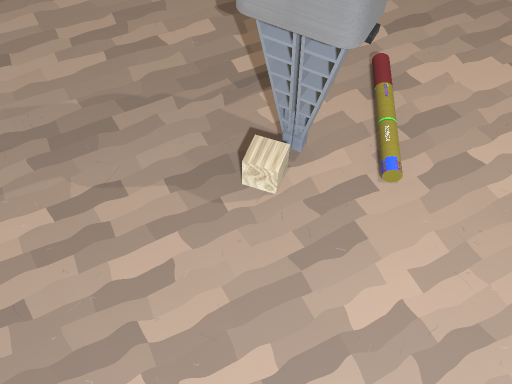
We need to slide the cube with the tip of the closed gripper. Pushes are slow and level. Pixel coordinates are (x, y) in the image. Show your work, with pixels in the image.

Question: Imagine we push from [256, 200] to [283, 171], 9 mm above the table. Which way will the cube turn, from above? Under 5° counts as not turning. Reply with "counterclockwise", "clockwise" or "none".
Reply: Center of mass: [265, 164]
Looking along the push, its line passes 13 mm right of the center of mass.
Pushing on the right turns it counterclockwise.
Answer: counterclockwise
